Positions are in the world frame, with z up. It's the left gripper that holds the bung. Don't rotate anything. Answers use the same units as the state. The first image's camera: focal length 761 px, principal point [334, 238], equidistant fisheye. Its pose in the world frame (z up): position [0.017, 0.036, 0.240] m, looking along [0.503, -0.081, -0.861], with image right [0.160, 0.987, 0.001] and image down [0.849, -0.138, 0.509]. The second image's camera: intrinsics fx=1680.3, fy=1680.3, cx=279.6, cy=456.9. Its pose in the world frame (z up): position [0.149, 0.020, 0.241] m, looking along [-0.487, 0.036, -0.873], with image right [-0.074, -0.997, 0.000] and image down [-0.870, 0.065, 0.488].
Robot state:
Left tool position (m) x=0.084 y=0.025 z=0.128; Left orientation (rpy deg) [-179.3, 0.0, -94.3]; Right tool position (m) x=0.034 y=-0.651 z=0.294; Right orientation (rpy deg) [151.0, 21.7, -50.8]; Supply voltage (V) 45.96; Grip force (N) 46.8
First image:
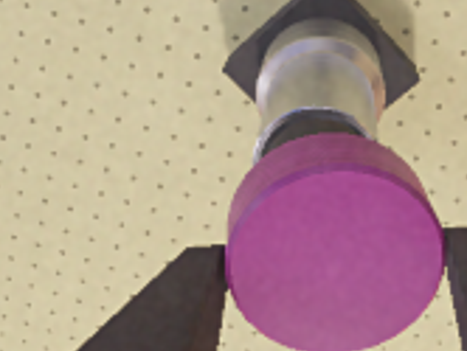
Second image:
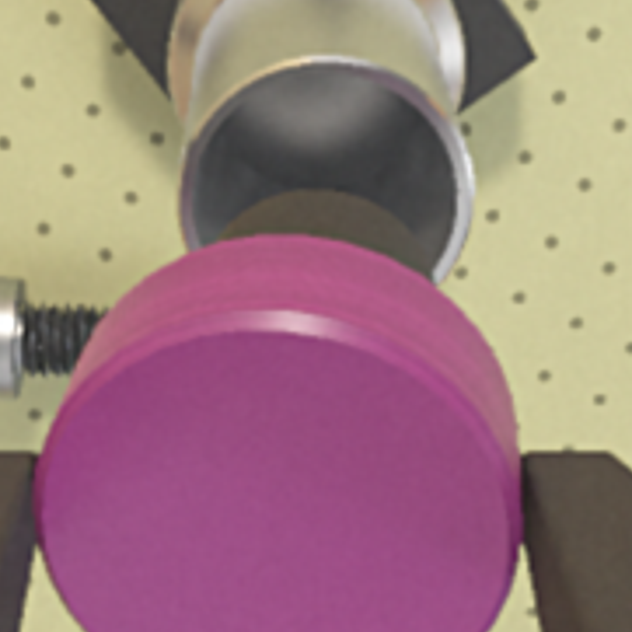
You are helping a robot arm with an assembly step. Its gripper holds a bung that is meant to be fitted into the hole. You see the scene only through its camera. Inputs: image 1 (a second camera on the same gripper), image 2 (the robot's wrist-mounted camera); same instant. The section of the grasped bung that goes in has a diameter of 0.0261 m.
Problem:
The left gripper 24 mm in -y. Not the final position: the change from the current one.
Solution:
x=0.000 y=-0.024 z=0.000
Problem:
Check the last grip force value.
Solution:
46.8 N
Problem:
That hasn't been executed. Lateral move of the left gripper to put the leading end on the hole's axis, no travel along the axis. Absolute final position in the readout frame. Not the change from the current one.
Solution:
x=0.089 y=0.024 z=0.128
